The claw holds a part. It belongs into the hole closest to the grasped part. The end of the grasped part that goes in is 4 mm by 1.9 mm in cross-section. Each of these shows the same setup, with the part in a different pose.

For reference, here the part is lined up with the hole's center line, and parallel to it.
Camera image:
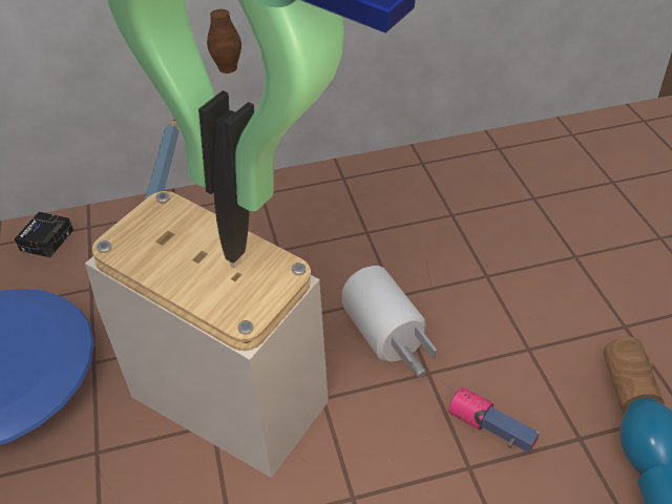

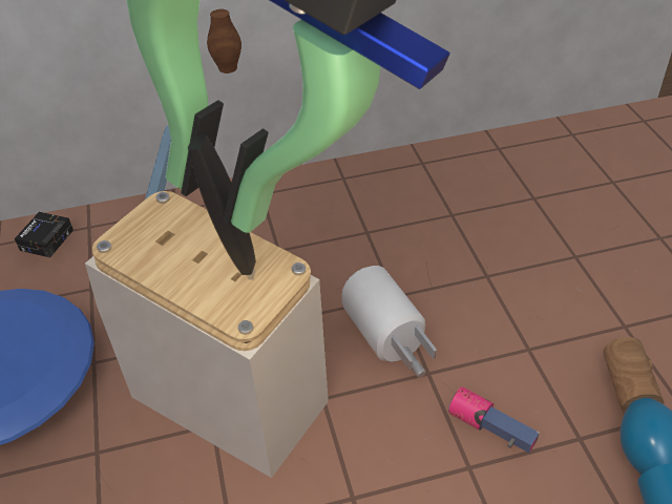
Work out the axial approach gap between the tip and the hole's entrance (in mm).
0 mm

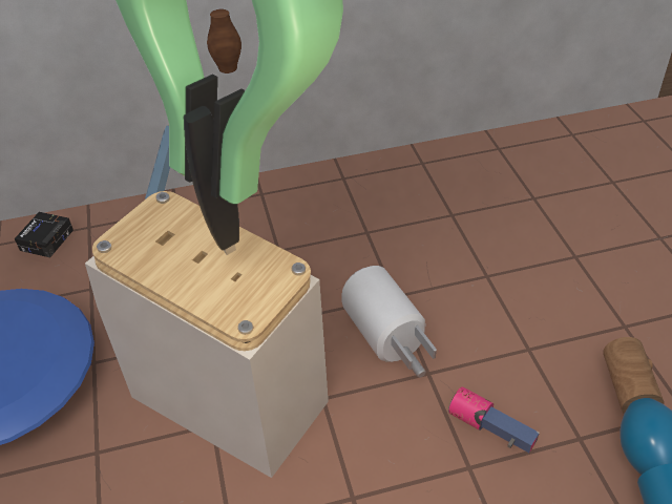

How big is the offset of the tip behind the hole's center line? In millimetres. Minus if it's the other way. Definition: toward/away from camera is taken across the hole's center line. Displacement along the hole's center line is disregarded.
2

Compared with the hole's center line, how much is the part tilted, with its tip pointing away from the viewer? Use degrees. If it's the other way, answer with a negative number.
5

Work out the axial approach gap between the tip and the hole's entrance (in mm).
13 mm

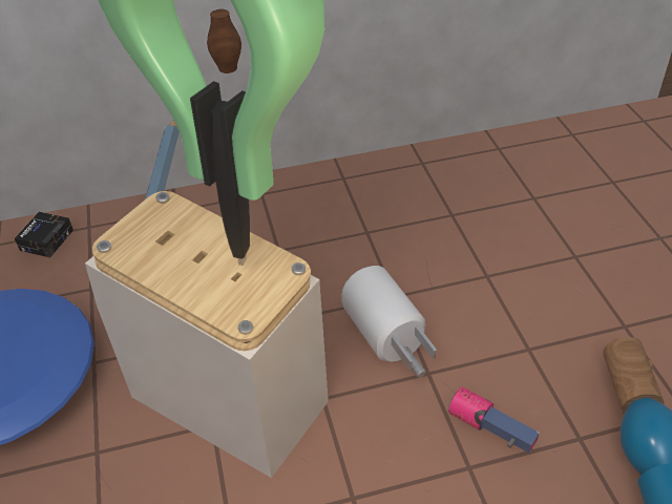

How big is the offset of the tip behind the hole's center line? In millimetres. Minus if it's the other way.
3

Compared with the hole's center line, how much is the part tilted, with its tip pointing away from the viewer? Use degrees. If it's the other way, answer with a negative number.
-5

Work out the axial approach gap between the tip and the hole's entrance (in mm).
5 mm

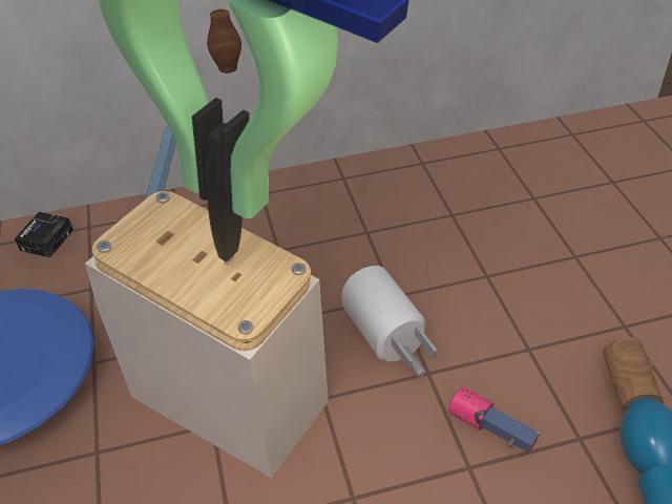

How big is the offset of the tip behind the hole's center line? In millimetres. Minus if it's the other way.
3

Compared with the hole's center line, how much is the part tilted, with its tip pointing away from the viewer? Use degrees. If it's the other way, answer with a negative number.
6

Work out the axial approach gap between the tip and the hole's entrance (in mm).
5 mm

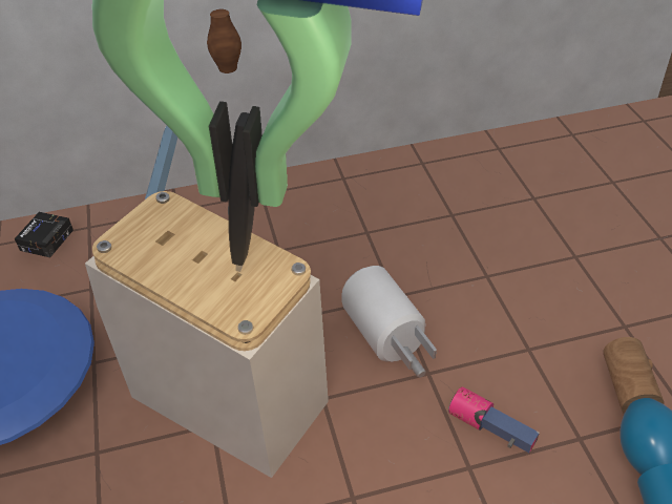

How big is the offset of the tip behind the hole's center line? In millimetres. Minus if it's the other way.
2

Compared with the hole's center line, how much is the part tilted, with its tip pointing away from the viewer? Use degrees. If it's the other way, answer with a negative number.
-2

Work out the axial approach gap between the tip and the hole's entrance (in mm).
3 mm
